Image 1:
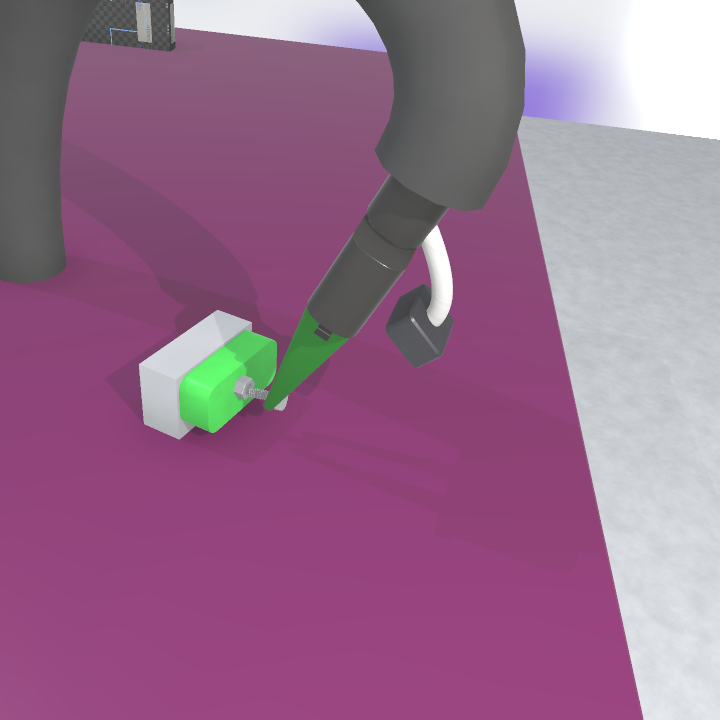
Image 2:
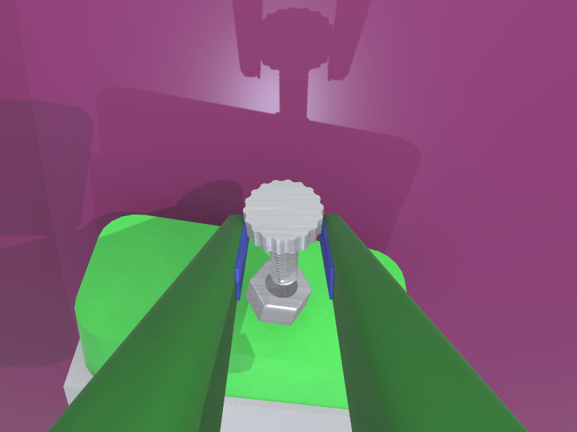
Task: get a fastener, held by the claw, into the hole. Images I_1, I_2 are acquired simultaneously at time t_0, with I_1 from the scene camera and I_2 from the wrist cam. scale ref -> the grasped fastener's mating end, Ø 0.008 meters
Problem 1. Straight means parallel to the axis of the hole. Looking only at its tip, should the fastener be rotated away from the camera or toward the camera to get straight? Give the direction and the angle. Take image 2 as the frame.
Toward the camera, 6°
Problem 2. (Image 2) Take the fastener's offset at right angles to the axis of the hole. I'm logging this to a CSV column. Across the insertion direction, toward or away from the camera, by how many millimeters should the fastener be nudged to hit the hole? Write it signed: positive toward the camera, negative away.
2.1
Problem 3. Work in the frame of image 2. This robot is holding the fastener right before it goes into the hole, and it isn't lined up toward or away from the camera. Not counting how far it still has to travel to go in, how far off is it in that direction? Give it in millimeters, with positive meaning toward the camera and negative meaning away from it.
-2.1 mm
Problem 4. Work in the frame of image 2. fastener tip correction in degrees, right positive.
-10
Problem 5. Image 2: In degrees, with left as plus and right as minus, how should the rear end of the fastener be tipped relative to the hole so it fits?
-10°
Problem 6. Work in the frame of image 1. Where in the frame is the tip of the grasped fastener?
(250, 392)
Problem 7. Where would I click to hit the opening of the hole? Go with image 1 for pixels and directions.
(248, 389)
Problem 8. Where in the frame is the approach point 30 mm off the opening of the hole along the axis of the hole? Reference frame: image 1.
(281, 402)
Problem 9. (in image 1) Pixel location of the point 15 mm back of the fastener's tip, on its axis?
(268, 395)
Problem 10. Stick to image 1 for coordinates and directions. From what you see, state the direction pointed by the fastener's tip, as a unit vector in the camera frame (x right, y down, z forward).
[-0.96, -0.17, 0.22]
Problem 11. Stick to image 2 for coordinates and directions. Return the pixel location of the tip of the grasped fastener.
(284, 274)
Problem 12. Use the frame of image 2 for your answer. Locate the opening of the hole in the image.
(281, 283)
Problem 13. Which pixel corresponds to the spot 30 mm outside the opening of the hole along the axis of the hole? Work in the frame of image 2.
(305, 211)
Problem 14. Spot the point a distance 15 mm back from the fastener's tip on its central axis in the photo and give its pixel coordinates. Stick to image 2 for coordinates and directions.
(283, 242)
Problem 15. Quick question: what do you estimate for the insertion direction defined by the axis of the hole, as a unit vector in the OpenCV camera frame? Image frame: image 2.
[-0.20, 0.67, 0.72]
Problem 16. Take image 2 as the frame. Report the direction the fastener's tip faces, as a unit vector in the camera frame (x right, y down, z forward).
[0.00, 0.64, 0.77]
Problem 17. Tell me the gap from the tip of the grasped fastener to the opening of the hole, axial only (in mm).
1.8
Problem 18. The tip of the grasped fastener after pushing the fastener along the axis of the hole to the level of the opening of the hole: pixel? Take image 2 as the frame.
(282, 277)
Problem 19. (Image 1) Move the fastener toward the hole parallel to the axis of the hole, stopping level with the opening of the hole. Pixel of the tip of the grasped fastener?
(248, 391)
